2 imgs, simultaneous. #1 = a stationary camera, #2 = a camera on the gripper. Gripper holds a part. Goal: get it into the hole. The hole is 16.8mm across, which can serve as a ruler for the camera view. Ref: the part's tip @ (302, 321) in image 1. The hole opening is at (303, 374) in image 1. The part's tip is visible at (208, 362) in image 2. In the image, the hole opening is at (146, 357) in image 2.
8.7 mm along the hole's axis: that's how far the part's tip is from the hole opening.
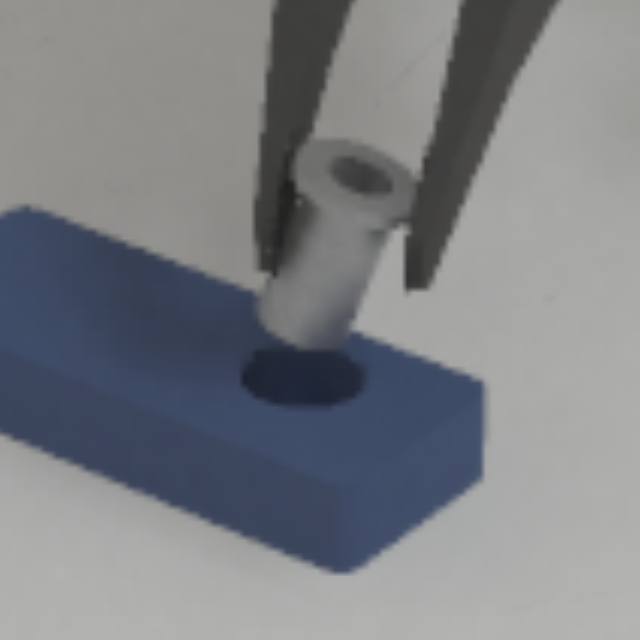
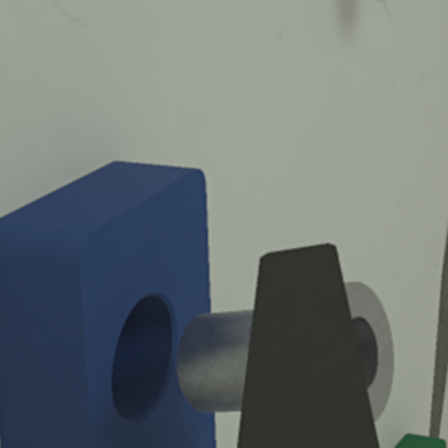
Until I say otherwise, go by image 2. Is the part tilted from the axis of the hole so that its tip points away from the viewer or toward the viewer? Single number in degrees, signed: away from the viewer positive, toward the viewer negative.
15
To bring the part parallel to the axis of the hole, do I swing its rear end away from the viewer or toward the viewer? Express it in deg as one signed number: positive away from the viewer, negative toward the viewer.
15
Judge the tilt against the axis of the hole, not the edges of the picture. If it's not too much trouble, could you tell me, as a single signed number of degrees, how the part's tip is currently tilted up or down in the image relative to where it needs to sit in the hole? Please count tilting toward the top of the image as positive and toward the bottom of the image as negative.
-10°
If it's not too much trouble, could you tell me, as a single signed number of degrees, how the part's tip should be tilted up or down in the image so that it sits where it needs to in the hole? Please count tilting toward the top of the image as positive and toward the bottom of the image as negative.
+10°
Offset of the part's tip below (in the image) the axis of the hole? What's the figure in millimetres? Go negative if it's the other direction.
-1
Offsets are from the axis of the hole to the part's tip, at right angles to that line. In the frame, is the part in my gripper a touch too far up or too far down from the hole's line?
up
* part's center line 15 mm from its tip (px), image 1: (339, 229)
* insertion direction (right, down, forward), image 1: [-0.04, 0.85, 0.53]
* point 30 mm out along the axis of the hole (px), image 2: (357, 391)
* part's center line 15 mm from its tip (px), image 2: (302, 356)
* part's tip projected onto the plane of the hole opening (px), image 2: (149, 353)
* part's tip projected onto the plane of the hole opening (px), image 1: (300, 377)
